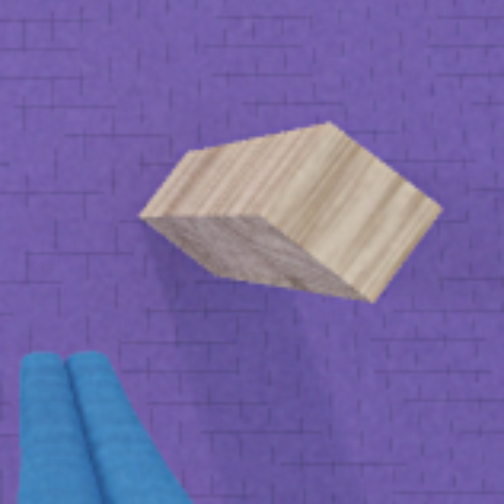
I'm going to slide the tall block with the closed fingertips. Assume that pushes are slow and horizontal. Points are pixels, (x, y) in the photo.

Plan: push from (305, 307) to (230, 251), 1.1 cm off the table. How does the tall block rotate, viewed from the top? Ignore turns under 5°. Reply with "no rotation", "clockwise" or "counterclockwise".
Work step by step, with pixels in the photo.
In the photo, it goes mostly left.
The center of mass is at (262, 213). Projected to the push's height, it's at (211, 213).
The push's line passes below the center of mass.
Pushing left, below the center of mass, turns it clockwise.
Answer: clockwise
